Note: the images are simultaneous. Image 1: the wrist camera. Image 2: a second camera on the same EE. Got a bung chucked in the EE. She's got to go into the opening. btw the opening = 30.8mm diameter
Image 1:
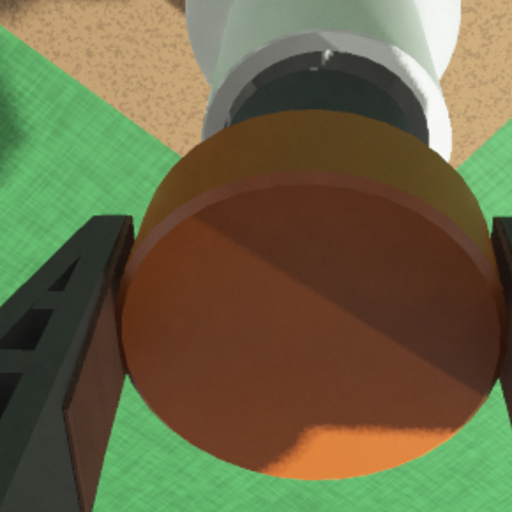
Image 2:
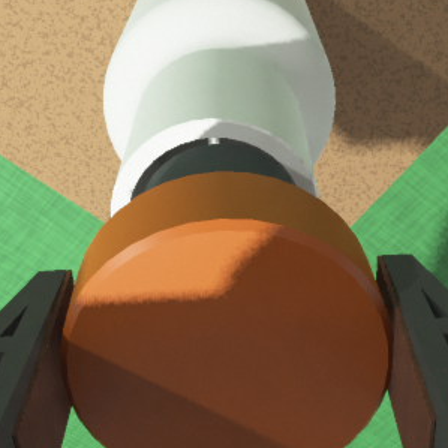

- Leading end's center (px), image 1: (320, 158)
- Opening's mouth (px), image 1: (325, 148)
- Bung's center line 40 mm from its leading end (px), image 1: (310, 331)
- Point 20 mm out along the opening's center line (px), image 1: (327, 219)
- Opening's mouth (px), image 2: (215, 219)
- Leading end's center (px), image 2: (219, 219)
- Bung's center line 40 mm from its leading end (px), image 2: (227, 359)
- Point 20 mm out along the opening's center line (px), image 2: (214, 279)
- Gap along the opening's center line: 1.6 mm
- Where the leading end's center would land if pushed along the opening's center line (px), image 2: (220, 215)
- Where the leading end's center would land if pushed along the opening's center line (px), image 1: (320, 153)
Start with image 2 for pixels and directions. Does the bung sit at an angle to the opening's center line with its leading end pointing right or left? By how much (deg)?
Left, 2 degrees
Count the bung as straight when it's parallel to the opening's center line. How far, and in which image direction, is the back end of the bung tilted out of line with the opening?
2° to the right
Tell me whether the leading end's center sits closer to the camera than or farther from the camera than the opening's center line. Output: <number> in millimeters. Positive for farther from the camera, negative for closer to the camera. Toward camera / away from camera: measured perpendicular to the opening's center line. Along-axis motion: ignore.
-0.8
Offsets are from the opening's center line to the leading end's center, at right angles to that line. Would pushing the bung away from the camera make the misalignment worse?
No
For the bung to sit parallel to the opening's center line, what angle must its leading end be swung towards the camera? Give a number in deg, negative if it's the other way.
1
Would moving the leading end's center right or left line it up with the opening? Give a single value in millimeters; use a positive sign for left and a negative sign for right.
0.7
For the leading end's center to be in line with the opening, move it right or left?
Left
